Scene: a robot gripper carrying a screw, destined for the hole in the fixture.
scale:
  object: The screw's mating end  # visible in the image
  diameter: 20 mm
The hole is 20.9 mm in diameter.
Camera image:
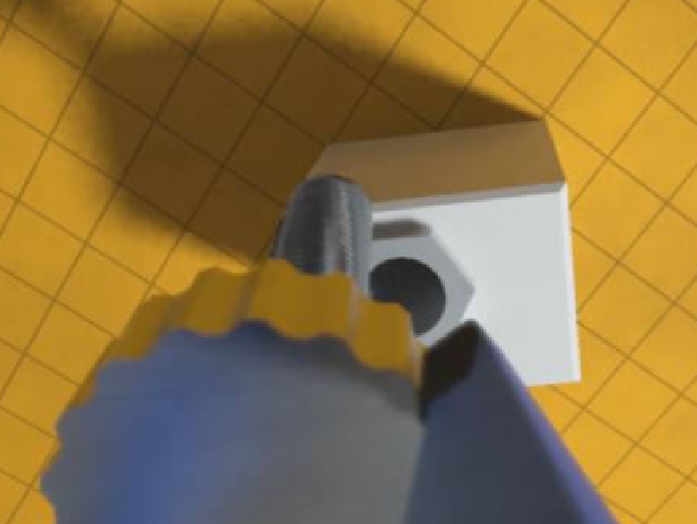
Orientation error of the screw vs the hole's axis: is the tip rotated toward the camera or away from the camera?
Away

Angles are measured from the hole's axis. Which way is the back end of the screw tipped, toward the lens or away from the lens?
Toward the lens

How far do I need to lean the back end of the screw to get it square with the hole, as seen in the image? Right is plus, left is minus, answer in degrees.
-4°

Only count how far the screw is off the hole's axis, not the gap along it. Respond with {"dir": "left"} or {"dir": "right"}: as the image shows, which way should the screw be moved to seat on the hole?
{"dir": "right"}

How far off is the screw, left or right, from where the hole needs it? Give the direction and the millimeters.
22.2 mm left

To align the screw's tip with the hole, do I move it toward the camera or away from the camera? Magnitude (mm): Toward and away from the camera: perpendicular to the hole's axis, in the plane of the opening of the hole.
Away, 15.2 mm

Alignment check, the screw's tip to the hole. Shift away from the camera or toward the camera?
Away
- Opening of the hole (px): (403, 298)
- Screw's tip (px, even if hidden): (330, 215)
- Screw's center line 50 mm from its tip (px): (314, 286)
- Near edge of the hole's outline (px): (416, 259)
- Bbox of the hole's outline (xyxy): [360, 257, 446, 338]
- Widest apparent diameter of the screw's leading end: 80 px
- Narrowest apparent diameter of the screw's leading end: 75 px
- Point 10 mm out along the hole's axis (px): (400, 313)
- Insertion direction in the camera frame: [0.01, -0.45, 0.89]
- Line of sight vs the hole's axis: 20°
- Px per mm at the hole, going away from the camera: 3.9
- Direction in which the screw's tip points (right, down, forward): [-0.06, -0.44, 0.89]
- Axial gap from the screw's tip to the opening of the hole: 4.5 mm
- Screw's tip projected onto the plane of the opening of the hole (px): (333, 209)
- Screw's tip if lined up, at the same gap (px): (402, 305)
